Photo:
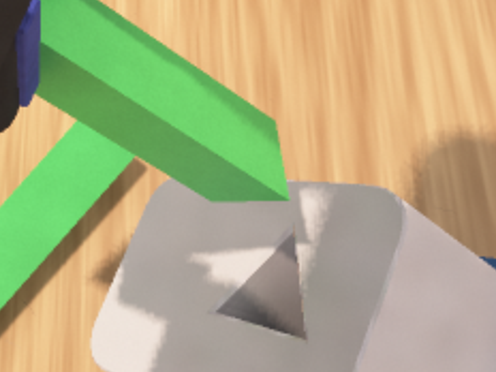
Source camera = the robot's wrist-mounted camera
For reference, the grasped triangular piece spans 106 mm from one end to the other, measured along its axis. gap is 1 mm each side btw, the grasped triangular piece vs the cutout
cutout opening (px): (267, 291)
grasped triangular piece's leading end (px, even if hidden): (260, 175)
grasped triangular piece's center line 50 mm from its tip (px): (74, 56)
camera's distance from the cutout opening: 17.3 cm
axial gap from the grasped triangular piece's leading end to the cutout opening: 16 mm
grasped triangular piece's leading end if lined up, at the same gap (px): (216, 260)
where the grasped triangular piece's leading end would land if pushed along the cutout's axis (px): (308, 209)
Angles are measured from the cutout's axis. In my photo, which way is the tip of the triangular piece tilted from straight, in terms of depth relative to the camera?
Toward the camera
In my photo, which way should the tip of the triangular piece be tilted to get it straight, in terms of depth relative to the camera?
Away from the camera
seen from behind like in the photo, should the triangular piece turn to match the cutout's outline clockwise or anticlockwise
clockwise
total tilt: 3°
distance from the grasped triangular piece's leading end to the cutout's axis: 20 mm
